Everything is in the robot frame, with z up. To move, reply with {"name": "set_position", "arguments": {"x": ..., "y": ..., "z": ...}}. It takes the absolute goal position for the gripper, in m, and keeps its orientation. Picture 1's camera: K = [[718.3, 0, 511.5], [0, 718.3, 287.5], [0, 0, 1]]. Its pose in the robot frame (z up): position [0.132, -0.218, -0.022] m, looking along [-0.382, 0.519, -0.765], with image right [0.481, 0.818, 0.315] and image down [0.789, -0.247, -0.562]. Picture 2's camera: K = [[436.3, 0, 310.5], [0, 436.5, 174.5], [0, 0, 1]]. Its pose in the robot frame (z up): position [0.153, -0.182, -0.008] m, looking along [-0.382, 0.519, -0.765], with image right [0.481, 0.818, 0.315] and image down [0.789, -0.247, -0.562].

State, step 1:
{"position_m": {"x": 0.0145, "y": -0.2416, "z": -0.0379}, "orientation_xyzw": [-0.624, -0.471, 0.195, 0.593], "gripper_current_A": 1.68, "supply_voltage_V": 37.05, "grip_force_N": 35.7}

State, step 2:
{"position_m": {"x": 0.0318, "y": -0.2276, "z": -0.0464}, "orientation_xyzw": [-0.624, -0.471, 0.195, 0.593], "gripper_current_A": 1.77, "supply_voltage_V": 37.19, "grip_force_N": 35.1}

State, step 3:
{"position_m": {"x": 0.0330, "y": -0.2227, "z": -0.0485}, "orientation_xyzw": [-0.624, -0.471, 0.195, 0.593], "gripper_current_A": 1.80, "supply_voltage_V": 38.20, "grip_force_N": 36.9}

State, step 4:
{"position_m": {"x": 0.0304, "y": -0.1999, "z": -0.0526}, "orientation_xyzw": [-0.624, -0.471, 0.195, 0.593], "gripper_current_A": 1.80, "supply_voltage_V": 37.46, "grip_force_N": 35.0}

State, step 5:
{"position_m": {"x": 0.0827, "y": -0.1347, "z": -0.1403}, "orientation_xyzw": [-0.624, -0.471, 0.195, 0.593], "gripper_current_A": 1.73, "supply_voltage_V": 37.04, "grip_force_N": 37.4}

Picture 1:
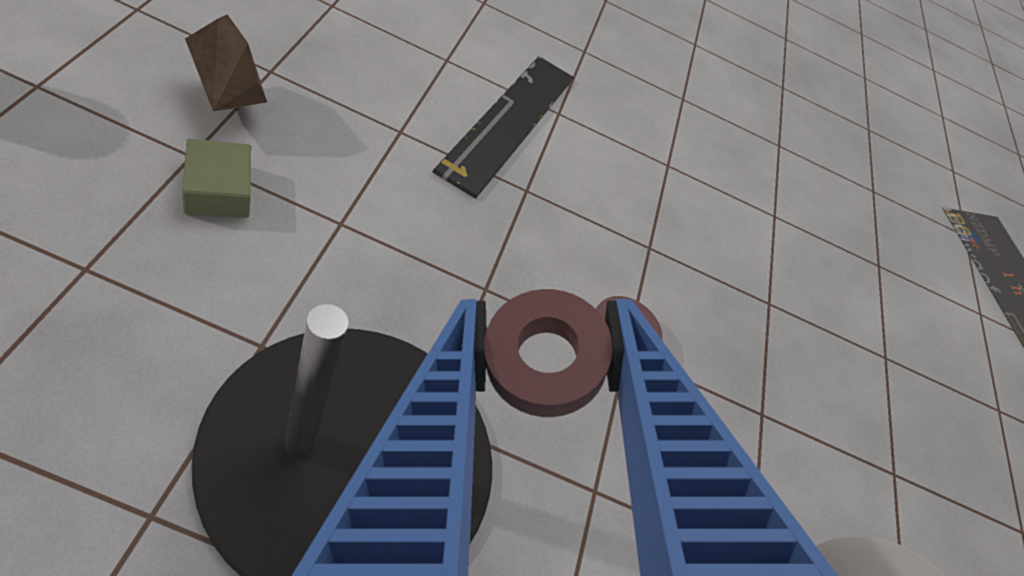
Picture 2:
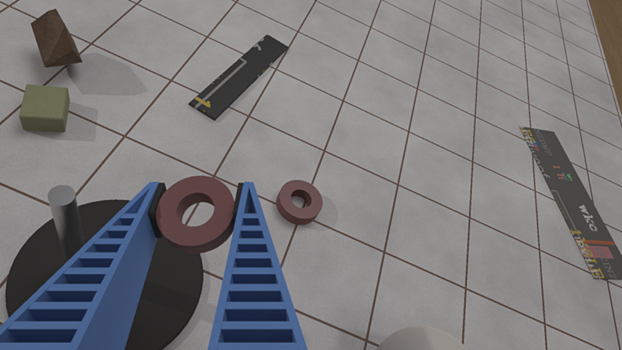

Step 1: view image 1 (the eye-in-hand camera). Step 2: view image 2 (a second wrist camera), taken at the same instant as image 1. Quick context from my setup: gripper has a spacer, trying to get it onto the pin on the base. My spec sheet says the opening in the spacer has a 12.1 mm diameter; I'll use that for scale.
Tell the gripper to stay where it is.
{"name": "set_position", "arguments": {"x": 0.0827, "y": -0.1347, "z": -0.1403}}
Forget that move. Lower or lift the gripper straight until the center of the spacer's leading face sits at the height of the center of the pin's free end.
{"name": "set_position", "arguments": {"x": 0.0827, "y": -0.1347, "z": -0.1445}}
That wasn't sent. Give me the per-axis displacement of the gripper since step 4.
{"x": 0.0523, "y": 0.0652, "z": -0.0877}
